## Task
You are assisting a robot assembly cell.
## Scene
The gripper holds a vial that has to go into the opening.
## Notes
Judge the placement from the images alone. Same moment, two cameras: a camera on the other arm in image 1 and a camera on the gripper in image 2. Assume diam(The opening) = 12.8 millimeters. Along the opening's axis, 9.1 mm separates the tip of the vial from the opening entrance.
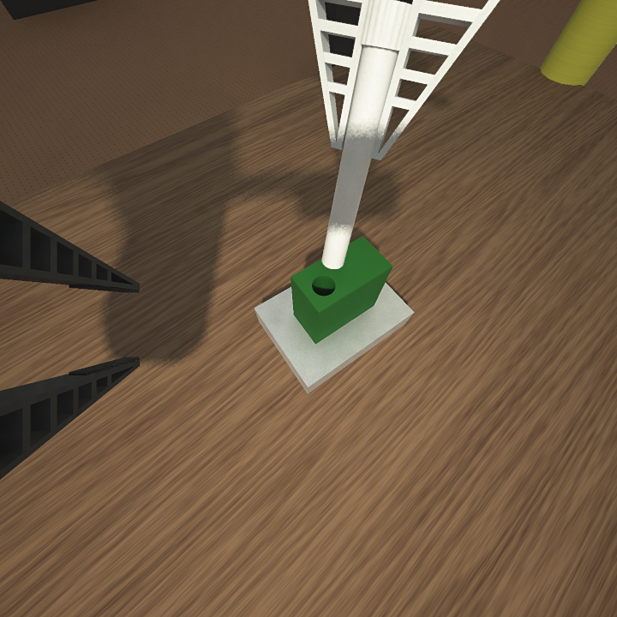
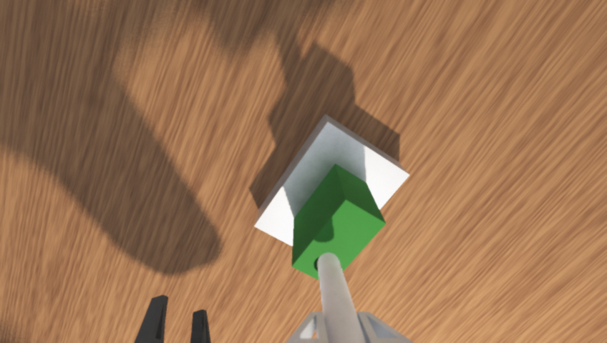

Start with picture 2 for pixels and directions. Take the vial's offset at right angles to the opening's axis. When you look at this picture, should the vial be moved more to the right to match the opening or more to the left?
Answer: left

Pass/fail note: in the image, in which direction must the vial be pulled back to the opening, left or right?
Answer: Left

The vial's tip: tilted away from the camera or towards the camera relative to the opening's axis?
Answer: Away

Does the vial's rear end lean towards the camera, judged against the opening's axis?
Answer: Yes

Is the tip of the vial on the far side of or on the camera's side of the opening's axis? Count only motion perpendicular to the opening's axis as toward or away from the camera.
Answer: Camera's side

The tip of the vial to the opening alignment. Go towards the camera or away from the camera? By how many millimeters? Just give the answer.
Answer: 8.9 mm away
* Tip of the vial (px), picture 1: (332, 263)
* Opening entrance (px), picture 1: (323, 285)
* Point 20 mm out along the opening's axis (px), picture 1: (326, 263)
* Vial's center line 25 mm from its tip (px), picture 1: (342, 218)
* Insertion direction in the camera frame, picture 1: [-0.01, 0.45, 0.89]
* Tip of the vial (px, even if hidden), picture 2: (328, 263)
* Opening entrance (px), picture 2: (325, 264)
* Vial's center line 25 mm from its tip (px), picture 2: (333, 284)
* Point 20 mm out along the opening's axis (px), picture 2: (328, 292)
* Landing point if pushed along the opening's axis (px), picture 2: (326, 251)
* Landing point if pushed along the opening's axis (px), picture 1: (330, 273)
